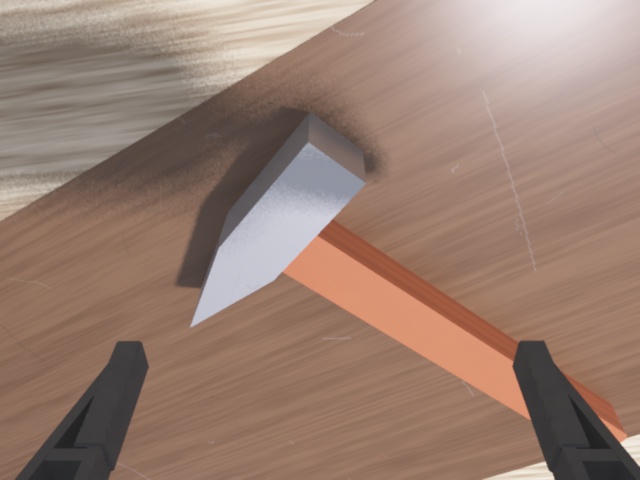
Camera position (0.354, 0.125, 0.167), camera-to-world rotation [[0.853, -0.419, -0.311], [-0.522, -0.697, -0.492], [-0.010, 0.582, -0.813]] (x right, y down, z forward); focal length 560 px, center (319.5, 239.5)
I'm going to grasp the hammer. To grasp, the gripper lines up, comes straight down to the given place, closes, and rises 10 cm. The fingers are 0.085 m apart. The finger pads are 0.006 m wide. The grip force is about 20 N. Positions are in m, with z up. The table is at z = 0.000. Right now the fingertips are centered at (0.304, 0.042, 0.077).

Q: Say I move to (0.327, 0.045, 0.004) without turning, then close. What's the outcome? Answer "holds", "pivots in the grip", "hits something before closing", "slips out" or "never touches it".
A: slips out

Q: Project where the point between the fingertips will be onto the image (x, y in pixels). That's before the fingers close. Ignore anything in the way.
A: (383, 152)

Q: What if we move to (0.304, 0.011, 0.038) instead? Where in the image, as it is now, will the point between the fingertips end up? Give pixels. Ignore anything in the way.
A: (378, 318)

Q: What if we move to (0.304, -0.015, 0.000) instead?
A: (402, 292)
